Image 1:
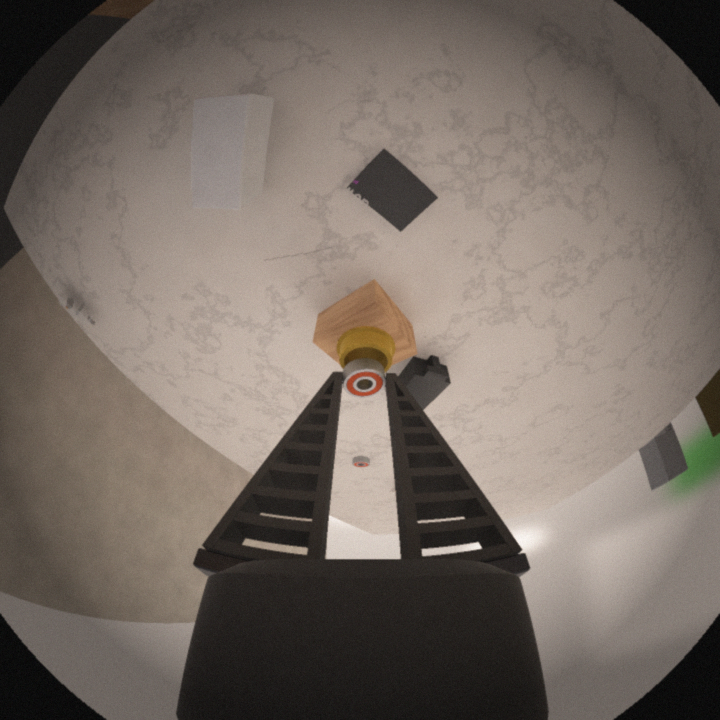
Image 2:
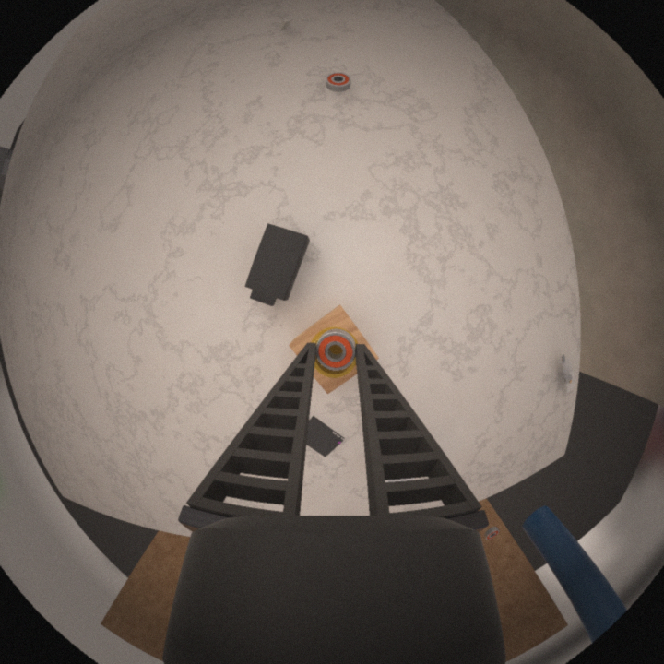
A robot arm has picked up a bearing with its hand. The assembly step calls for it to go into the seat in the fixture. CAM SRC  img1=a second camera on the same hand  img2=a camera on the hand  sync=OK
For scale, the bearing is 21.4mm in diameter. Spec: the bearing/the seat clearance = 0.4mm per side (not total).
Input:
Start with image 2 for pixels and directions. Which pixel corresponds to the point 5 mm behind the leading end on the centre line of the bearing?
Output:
[335, 350]
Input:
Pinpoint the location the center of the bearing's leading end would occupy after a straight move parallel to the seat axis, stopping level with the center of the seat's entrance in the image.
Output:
[336, 346]
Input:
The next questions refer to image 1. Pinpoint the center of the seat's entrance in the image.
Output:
[365, 362]
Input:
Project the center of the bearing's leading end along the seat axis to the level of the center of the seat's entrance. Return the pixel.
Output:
[363, 369]
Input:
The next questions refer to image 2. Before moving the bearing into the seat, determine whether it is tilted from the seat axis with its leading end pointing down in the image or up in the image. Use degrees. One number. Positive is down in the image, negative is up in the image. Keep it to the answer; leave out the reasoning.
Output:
-6
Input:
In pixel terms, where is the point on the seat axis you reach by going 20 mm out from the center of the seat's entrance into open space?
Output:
[334, 365]
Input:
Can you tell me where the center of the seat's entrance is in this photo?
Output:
[334, 356]
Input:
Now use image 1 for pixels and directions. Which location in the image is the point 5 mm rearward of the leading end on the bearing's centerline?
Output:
[364, 380]
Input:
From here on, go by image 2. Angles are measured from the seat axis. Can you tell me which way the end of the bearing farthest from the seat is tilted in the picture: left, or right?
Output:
Left
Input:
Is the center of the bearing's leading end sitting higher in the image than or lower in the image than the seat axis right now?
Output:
Higher
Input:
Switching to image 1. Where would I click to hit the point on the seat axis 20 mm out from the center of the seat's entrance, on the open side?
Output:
[365, 395]
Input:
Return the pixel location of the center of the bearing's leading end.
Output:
[363, 373]
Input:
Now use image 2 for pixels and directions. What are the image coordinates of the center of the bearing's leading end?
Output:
[336, 347]
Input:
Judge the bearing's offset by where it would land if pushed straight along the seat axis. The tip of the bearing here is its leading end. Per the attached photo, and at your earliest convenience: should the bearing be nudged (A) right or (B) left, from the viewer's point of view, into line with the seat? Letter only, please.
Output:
B
